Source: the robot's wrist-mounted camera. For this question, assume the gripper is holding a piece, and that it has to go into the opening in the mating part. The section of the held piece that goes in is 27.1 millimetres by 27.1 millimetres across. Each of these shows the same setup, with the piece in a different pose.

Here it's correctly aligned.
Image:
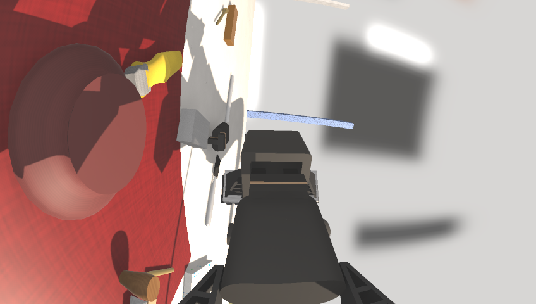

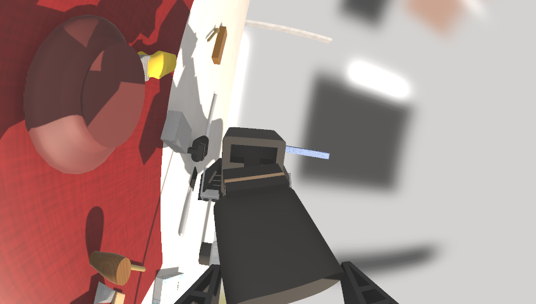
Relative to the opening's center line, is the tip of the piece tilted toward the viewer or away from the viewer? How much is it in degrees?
Toward, 17.1°
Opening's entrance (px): (252, 168)
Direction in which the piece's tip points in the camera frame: [-0.26, -0.52, 0.82]
